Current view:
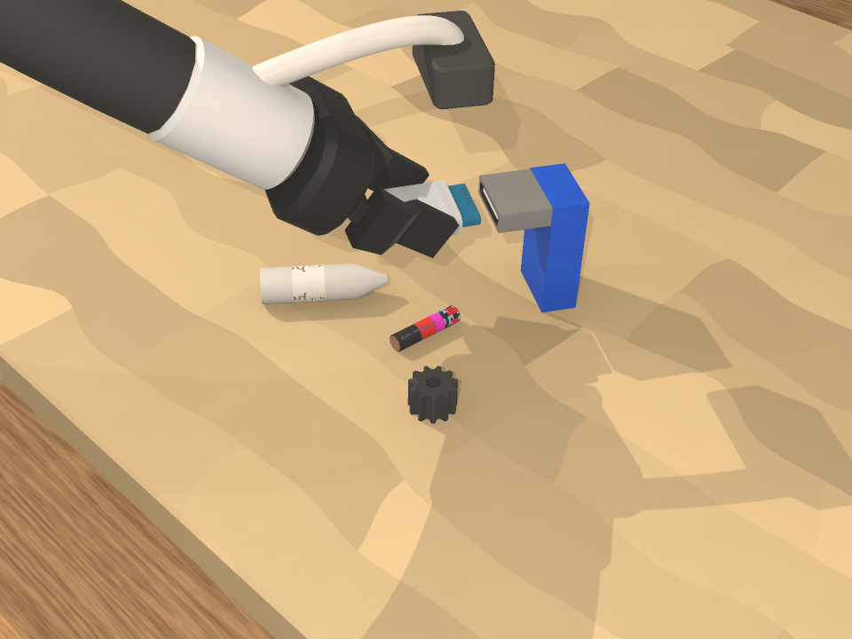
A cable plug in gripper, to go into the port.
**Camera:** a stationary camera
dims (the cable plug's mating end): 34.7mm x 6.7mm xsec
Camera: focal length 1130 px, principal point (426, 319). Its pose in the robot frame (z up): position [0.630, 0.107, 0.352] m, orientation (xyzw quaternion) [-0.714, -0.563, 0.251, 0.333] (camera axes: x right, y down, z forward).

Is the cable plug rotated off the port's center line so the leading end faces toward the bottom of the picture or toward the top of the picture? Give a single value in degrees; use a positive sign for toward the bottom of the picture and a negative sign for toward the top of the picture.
-1.3
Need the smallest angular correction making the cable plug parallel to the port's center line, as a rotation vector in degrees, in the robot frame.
[-2, 0, 0]
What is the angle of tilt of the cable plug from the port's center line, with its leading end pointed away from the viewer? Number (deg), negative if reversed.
-0.8
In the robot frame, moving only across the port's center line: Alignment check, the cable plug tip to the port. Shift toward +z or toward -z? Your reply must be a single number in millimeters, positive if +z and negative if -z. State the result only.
0.1
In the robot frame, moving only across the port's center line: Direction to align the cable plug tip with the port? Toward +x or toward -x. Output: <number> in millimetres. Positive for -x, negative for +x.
-2.2
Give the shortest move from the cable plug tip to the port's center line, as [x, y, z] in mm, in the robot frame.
[2.2, 0.0, 0.1]
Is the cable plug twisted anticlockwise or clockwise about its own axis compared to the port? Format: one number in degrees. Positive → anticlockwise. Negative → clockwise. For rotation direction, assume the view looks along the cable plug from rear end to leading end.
0.0
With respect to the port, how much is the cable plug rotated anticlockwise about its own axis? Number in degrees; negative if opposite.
0.0
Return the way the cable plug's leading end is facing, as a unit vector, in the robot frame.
[0.00, 1.00, 0.03]
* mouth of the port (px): (488, 203)
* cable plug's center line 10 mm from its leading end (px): (455, 206)
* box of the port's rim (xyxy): [480, 183, 497, 224]
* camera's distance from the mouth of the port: 63.8 cm
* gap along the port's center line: 8.9 mm
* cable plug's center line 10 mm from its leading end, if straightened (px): (455, 205)
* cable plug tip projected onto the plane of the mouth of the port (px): (487, 201)
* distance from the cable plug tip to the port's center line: 2.2 mm
